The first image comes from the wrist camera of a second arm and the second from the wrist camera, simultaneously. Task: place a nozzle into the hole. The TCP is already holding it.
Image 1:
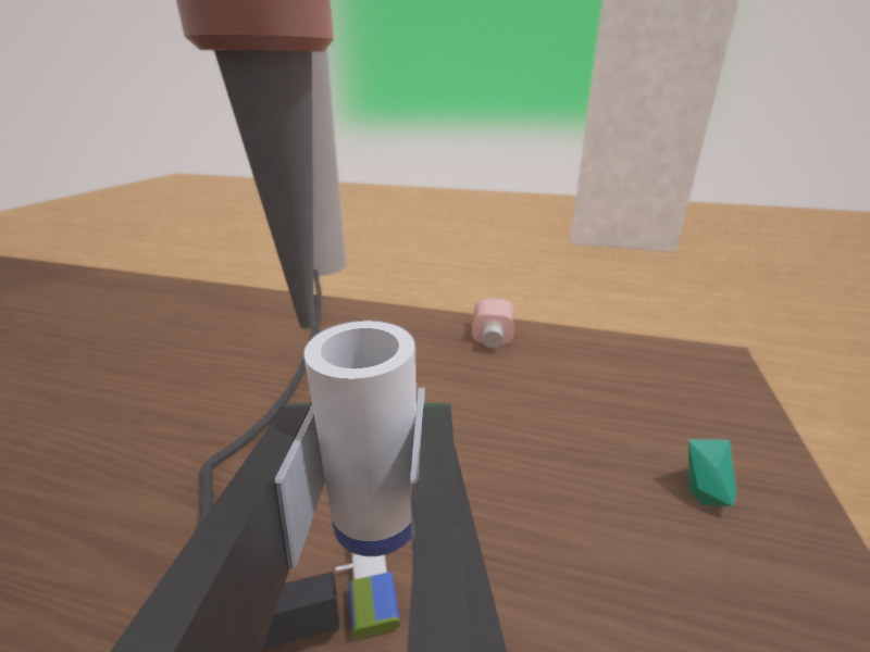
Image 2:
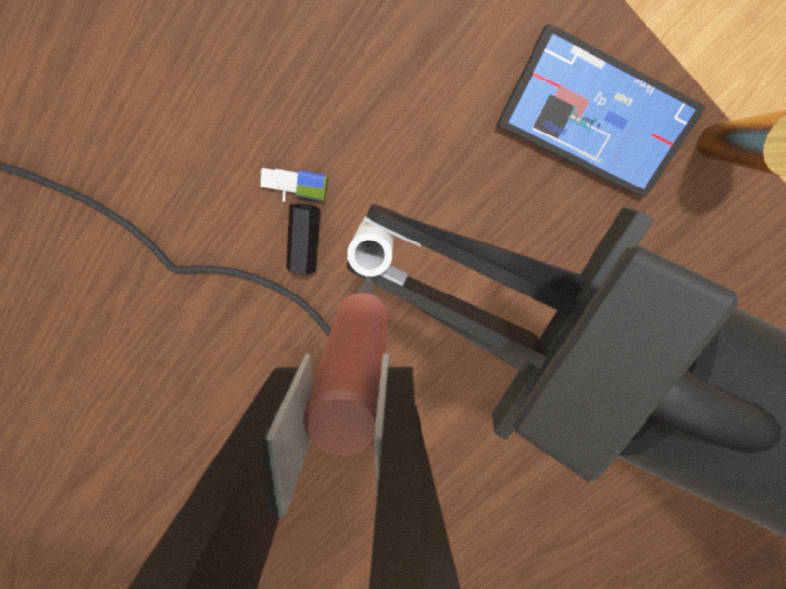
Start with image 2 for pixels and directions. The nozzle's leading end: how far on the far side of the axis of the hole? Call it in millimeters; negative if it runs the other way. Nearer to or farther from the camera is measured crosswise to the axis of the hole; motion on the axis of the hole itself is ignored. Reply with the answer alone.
+6.1
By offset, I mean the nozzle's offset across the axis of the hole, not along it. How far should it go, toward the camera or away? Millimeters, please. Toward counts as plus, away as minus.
+6.1 mm
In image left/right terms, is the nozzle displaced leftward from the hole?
No
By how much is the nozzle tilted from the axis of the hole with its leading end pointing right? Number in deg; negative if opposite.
-1
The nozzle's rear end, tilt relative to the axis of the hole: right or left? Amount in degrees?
Right, 1 degree
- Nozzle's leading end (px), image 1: (307, 325)
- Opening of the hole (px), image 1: (360, 346)
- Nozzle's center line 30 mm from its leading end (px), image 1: (262, 42)
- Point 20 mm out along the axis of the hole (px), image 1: (345, 197)
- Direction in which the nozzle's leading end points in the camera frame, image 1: [-0.01, 0.87, 0.50]
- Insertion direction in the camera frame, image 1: [0.00, 0.88, 0.48]
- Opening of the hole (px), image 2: (369, 254)
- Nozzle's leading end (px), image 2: (369, 278)
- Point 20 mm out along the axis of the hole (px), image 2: (364, 273)
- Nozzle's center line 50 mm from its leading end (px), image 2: (355, 353)
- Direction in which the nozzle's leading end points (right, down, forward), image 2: [0.00, -0.36, 0.93]
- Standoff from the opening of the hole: 4.8 mm
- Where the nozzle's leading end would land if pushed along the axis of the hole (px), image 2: (370, 273)
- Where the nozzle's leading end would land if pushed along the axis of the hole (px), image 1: (312, 357)
